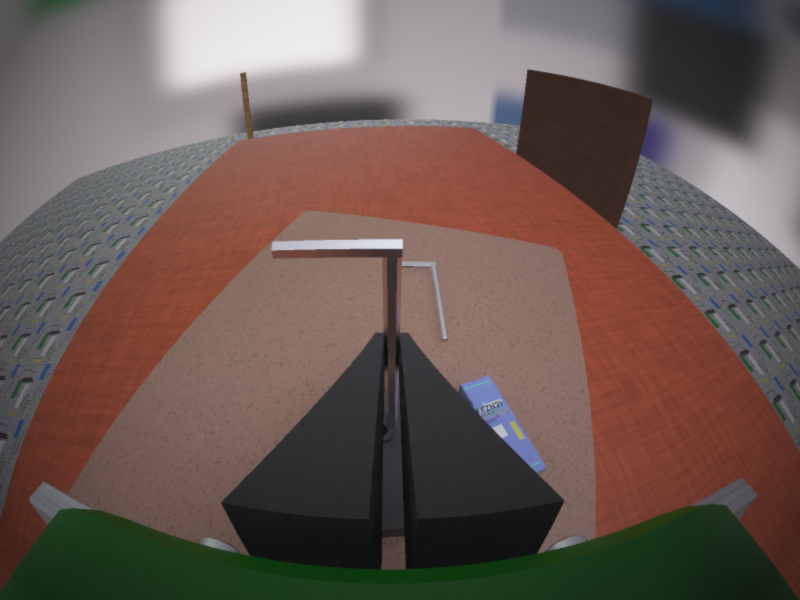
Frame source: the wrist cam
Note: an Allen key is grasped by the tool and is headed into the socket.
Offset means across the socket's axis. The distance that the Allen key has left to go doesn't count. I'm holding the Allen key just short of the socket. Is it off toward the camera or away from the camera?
It's off toward the camera.
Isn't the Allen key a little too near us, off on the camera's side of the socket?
Yes
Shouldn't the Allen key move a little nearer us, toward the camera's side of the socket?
No
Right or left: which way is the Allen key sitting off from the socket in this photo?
right
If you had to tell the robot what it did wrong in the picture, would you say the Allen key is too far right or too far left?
I'd say it's too far right.
